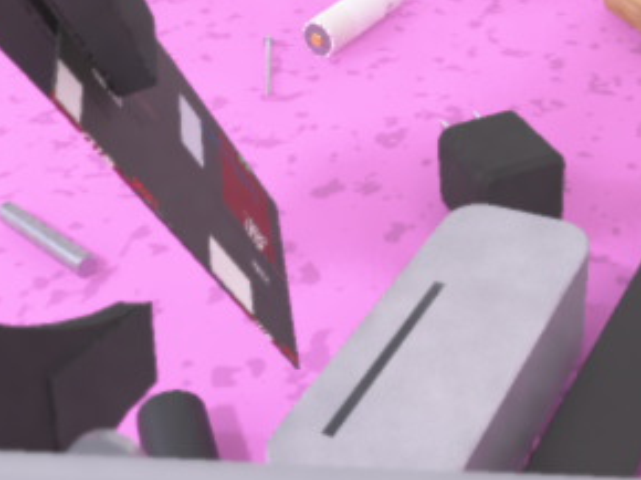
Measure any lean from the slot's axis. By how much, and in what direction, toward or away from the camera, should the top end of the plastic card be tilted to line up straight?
12° away from the camera

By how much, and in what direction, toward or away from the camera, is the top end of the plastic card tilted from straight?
12° toward the camera

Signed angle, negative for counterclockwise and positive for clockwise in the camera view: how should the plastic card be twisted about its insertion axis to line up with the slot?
36°

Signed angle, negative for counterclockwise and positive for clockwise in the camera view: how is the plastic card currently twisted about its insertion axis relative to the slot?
-36°

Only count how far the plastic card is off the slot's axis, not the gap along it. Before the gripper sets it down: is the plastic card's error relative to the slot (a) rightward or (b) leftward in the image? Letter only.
b

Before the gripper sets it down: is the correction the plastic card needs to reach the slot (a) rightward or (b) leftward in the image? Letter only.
a

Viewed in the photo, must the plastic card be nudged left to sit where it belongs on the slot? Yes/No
No

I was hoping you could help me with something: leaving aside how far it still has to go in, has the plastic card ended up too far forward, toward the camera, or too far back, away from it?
back

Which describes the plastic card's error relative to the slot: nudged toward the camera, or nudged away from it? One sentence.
It's nudged away from the camera.

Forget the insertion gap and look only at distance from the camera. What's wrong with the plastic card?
Too far from the camera.

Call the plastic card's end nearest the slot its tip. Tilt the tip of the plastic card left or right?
Left
